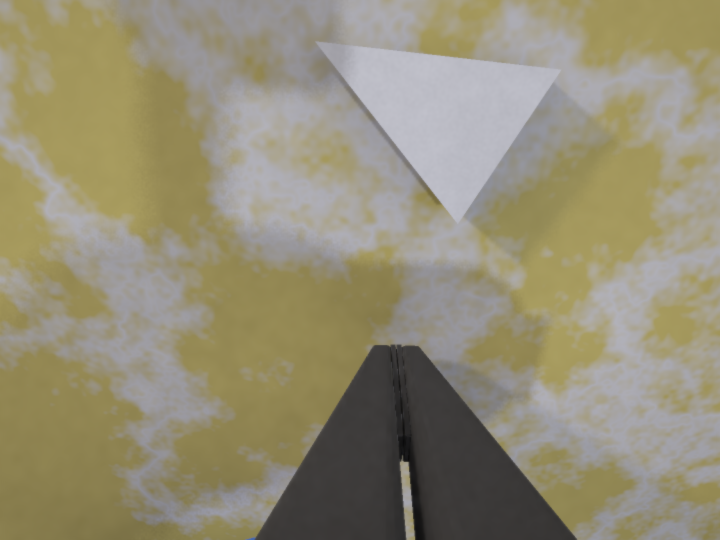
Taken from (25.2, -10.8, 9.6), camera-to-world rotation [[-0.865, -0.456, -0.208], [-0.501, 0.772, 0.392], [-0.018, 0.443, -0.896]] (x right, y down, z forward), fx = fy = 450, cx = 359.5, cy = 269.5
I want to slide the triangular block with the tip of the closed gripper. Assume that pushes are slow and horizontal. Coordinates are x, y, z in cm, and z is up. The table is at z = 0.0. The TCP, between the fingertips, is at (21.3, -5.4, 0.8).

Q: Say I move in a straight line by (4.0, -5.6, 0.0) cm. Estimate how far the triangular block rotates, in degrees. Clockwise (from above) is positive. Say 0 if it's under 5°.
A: 28

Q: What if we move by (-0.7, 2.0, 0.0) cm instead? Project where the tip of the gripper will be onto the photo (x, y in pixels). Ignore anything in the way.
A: (376, 421)

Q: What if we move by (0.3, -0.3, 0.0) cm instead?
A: (391, 341)

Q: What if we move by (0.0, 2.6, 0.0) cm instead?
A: (341, 425)
